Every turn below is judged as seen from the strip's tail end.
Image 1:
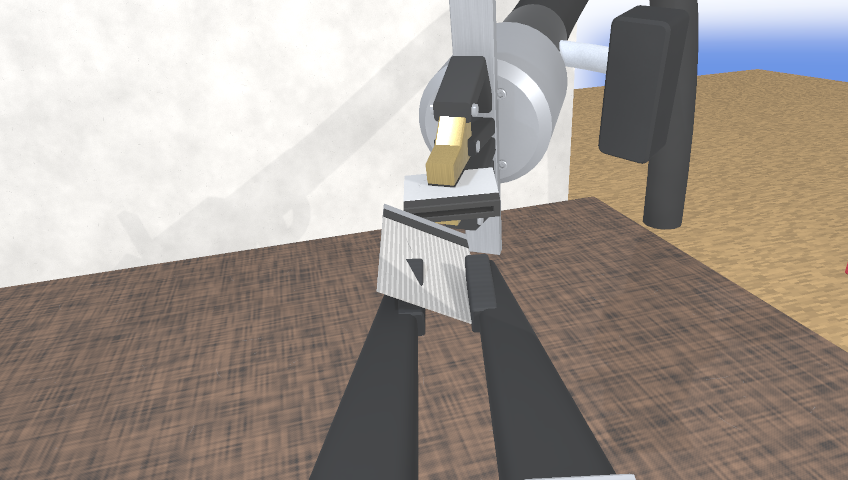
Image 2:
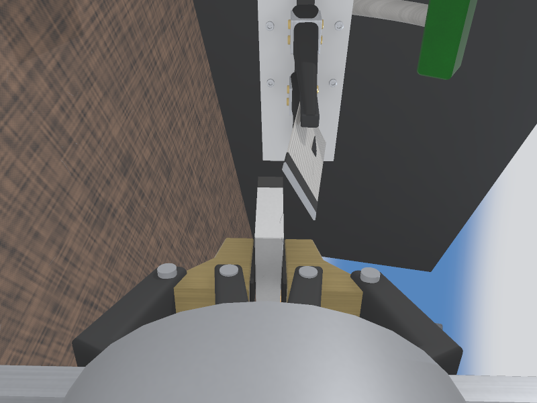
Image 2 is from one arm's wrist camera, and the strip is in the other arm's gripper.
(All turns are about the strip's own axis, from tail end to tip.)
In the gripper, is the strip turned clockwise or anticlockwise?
Clockwise
